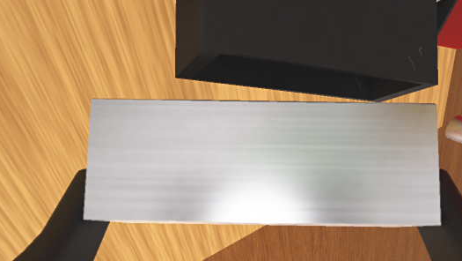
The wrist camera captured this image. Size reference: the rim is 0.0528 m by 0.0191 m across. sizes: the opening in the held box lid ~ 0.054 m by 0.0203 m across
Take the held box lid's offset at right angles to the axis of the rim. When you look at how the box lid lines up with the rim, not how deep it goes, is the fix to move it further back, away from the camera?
Yes
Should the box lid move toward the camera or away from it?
away
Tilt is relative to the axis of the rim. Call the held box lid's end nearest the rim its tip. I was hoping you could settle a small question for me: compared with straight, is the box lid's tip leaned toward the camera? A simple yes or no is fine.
No
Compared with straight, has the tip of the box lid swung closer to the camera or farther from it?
farther
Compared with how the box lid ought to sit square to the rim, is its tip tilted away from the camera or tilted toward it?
Away from the camera
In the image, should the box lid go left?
No
